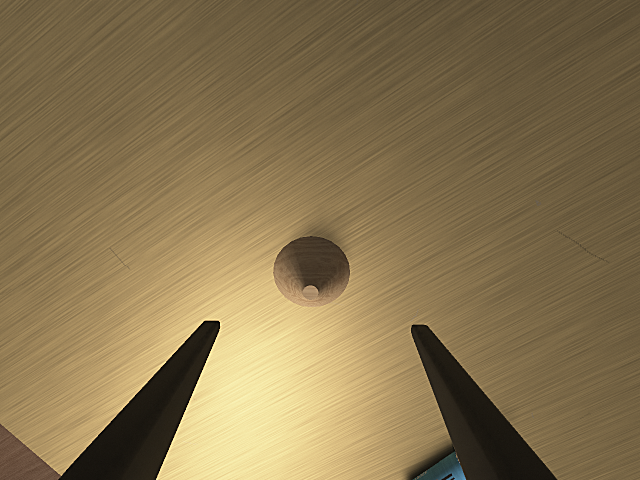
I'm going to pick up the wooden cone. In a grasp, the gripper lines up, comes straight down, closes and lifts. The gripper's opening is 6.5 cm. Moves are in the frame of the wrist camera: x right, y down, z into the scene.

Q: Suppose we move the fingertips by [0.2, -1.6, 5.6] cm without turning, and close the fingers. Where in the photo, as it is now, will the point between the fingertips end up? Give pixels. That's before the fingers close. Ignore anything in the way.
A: [321, 267]

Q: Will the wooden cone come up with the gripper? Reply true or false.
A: false
